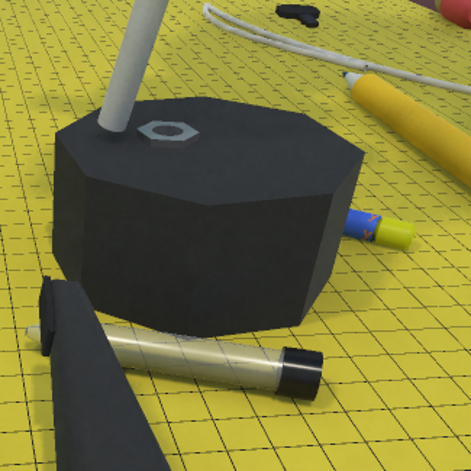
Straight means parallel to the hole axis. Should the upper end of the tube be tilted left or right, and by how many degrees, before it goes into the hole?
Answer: Left, 13 degrees
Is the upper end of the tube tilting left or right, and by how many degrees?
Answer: Right, 13 degrees
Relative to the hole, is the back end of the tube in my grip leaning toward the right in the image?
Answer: Yes
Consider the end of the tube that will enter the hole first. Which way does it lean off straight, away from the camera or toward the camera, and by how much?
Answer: Away from the camera, 7°
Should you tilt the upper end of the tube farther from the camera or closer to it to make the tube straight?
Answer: farther
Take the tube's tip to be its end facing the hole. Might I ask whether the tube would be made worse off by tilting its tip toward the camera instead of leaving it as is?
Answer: No
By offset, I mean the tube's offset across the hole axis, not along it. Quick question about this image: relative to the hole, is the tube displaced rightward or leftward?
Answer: It's displaced leftward.
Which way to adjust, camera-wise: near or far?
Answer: Far.
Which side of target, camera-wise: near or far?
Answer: Near.
